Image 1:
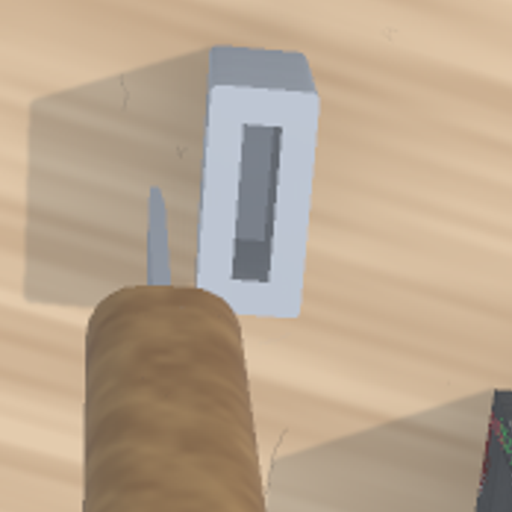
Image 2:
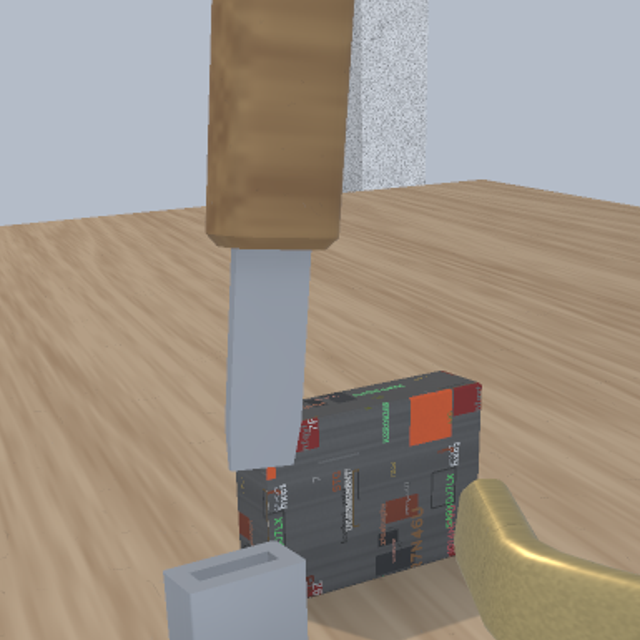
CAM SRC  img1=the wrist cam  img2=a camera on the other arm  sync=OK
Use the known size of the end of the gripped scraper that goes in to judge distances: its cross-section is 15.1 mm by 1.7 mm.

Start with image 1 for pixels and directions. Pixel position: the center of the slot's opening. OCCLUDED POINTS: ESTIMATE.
(256, 204)
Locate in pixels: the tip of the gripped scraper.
(153, 248)
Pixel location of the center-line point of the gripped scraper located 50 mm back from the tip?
(165, 448)
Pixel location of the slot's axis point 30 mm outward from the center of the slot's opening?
(262, 262)
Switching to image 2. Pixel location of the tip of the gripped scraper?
(261, 467)
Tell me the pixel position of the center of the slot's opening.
(234, 565)
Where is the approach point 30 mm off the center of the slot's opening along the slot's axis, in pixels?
(225, 420)
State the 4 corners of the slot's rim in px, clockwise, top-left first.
(189, 573), (267, 551), (279, 558), (199, 581)
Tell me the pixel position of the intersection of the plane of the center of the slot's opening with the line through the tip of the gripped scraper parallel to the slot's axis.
(267, 585)
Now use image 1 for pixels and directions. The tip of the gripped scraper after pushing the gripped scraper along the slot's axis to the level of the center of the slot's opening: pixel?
(158, 203)
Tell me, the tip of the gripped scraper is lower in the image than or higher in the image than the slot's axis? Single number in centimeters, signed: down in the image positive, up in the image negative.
0.0
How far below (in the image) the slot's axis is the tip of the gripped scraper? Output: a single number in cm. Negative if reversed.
0.0
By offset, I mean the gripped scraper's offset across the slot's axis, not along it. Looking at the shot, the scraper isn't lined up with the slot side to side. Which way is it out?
Left
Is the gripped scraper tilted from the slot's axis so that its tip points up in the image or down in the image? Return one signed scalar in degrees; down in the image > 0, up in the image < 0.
-8
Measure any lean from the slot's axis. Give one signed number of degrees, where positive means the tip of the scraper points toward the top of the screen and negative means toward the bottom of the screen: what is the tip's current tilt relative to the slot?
8
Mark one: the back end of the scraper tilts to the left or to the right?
right
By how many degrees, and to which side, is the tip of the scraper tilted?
2° to the left
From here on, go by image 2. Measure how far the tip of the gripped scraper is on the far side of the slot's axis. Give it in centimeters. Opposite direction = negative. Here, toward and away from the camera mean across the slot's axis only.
-1.0
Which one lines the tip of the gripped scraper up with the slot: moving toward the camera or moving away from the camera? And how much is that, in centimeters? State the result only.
Away, 1.0 cm
